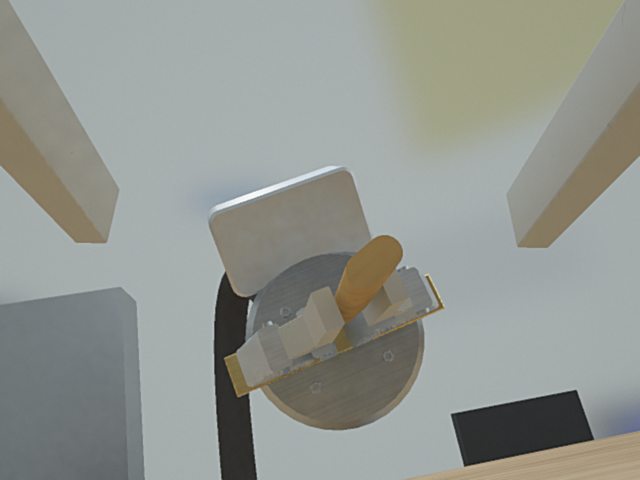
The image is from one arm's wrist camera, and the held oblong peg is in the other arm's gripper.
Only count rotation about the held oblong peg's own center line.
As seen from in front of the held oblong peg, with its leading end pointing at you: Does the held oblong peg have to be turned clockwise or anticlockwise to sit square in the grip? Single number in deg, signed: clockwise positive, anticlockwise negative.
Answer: 18.7
